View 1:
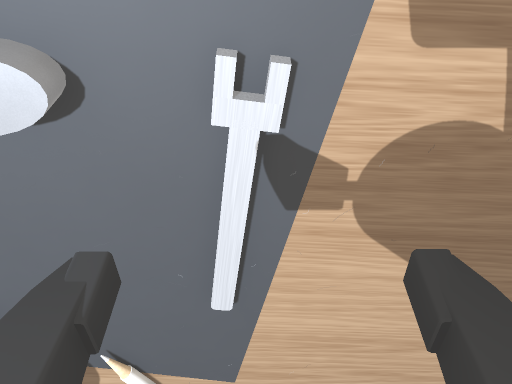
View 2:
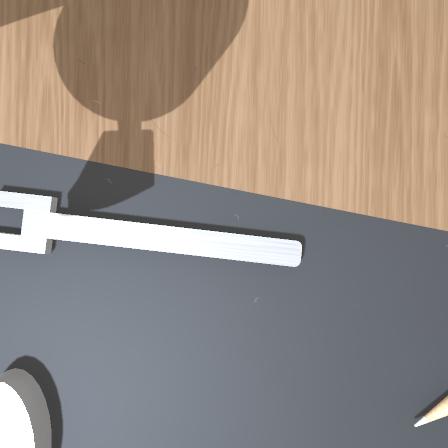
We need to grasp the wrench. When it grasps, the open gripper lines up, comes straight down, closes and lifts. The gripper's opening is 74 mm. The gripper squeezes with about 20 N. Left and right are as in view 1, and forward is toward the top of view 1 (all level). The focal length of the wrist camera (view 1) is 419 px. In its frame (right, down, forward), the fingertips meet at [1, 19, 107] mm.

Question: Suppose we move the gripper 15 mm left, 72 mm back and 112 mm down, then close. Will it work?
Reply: Yes
